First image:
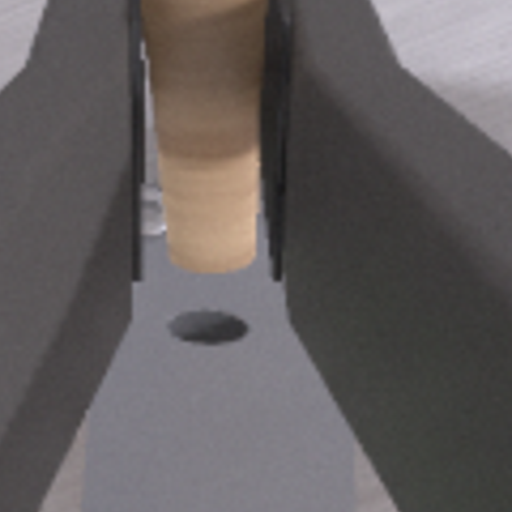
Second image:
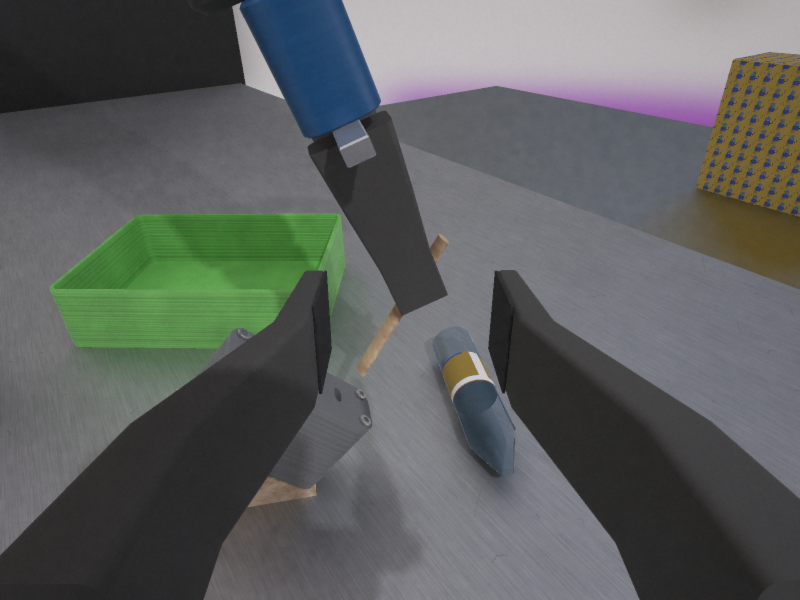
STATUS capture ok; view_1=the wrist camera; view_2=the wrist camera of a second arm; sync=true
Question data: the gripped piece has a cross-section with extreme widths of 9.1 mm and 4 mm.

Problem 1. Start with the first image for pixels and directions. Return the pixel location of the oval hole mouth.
[207, 326]

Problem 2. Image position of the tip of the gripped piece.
[212, 254]

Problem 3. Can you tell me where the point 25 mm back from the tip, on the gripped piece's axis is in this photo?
[209, 171]

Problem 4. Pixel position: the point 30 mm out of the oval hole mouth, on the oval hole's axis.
[214, 194]

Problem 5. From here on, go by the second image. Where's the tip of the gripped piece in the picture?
[361, 370]

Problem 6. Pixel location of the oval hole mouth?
[338, 394]

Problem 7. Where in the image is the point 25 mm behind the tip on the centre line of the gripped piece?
[387, 327]

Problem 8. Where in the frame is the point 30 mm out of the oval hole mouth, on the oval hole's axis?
[378, 351]

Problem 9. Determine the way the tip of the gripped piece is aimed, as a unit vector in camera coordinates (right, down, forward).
[-0.50, 0.80, 0.35]

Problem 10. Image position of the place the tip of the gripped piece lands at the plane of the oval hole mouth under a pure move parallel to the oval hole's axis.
[338, 394]

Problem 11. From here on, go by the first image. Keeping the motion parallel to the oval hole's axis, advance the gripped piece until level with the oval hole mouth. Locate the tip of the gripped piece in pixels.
[208, 327]

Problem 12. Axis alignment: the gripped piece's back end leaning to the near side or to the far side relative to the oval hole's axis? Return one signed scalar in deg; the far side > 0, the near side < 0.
-10.5

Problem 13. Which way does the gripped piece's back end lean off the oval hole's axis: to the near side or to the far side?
Near side

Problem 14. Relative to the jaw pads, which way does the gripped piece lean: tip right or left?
Right

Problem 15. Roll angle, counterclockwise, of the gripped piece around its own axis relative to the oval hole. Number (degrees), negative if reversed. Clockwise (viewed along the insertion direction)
2.5

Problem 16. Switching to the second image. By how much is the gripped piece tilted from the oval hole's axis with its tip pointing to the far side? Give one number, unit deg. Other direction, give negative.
3.9

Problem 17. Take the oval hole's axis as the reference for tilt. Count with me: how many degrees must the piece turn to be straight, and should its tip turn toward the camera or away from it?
3.9 degrees, toward the camera.

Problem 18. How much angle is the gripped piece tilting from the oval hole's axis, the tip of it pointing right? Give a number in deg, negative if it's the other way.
9.9
